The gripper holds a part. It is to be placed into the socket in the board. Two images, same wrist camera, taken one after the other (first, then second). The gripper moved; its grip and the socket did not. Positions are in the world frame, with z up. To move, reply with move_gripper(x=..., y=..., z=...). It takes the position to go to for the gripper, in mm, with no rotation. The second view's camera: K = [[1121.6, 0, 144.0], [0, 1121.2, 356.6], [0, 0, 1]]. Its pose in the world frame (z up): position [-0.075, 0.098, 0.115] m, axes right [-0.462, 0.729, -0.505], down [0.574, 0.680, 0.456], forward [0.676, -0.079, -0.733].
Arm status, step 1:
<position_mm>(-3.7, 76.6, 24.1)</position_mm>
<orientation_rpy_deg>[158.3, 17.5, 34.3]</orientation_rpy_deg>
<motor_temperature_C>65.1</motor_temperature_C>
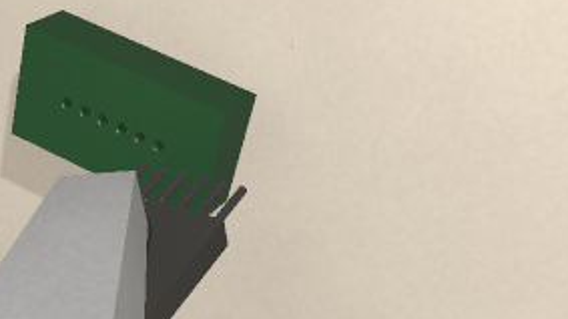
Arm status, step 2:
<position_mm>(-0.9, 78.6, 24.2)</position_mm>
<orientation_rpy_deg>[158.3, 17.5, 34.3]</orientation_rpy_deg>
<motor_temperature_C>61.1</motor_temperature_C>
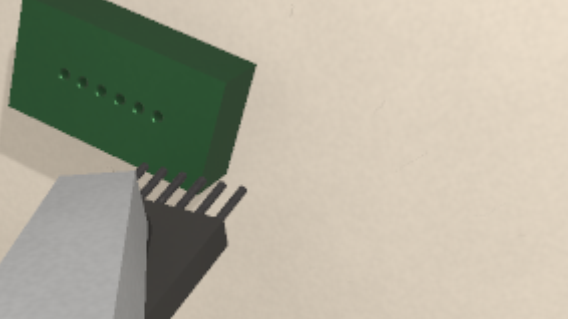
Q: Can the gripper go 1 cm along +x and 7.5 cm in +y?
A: move_gripper(x=9.1, y=153.6, z=24.2)

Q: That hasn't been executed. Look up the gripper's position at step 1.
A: (-3.7, 76.6, 24.1)
